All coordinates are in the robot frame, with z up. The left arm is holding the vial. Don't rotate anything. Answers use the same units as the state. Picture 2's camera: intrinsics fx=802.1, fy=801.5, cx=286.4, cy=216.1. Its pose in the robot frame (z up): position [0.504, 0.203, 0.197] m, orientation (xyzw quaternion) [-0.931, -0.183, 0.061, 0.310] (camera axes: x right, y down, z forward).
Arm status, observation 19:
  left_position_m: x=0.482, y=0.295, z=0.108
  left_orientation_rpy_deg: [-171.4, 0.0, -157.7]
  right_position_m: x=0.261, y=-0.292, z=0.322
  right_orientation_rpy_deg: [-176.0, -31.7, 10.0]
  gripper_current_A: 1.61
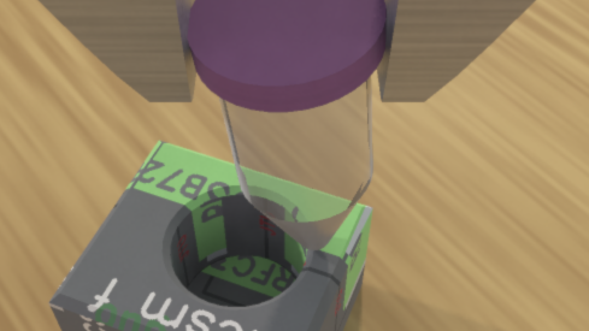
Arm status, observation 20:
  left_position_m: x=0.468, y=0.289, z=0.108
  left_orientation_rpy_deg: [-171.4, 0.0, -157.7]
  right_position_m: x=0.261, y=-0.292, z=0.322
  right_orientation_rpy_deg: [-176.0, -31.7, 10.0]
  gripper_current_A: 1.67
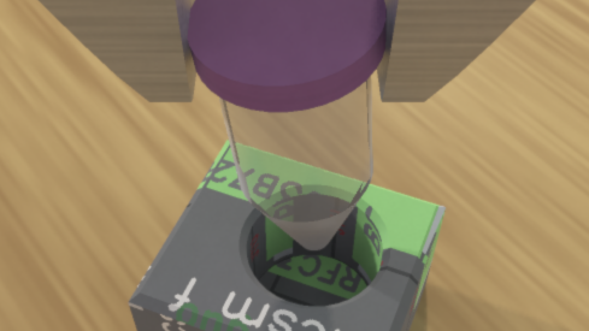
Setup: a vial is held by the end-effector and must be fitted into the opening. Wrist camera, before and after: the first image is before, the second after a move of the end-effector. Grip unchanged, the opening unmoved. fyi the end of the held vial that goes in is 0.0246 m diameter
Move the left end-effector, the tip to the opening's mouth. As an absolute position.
x=0.468, y=0.289, z=0.106
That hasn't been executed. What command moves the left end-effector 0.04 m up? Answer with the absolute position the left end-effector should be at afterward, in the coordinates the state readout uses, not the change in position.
x=0.468, y=0.289, z=0.148
